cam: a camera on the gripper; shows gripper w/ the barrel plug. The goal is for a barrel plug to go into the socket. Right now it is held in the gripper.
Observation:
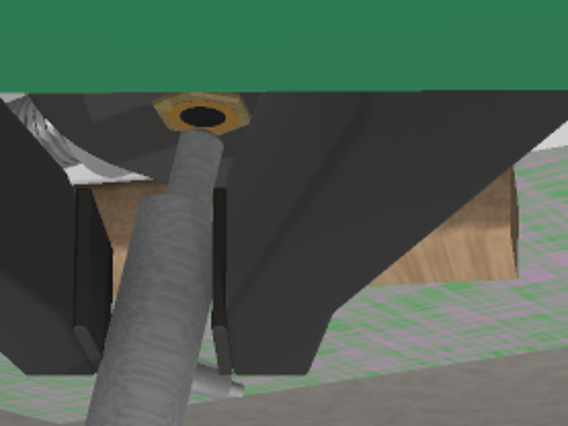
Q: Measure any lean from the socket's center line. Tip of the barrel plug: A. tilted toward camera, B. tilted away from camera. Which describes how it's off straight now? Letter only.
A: B

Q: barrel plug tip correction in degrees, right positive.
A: -10

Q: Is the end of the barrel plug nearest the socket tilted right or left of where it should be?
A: right

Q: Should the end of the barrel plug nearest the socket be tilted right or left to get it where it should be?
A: left
